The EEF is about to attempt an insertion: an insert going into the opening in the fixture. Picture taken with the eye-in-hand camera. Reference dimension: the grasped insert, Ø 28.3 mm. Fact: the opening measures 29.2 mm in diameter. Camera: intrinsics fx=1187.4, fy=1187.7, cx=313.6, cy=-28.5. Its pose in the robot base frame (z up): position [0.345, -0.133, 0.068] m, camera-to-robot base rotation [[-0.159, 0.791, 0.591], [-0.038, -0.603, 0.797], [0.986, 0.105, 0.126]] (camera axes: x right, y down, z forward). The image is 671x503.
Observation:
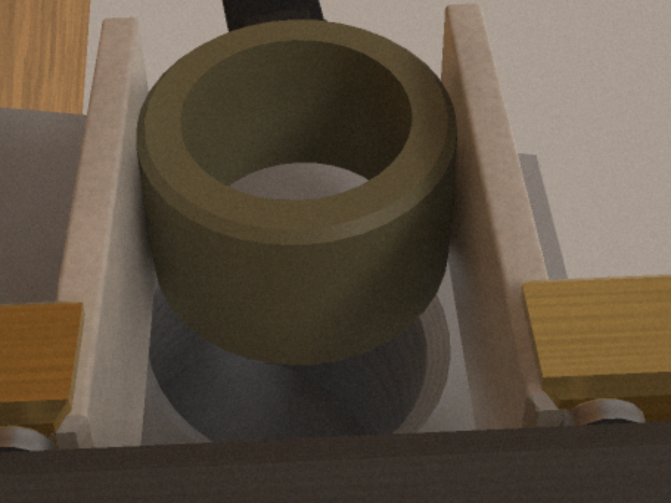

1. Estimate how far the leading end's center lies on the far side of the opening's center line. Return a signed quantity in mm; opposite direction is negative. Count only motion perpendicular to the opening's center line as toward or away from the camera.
+0.2

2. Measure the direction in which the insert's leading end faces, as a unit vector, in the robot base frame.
[0.98, -0.02, 0.18]

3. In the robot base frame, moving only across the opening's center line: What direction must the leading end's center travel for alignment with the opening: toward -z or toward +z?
+z

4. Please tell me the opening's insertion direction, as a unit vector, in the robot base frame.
[1.00, 0.00, 0.00]

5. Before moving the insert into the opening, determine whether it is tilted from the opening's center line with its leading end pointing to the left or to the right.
right

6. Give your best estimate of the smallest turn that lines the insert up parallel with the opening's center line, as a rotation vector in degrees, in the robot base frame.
[0, 10, 1]
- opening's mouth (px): [291, 322]
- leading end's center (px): [301, 239]
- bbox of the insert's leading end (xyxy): [153, 136, 448, 364]
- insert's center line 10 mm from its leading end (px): [298, 165]
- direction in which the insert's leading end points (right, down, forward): [0.02, 0.81, 0.59]
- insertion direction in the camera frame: [-0.16, 0.79, 0.59]
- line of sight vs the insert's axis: 41°
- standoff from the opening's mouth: 12.4 mm
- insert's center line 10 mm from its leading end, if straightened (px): [317, 166]
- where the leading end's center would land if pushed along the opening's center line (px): [282, 318]
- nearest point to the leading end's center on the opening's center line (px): [310, 242]
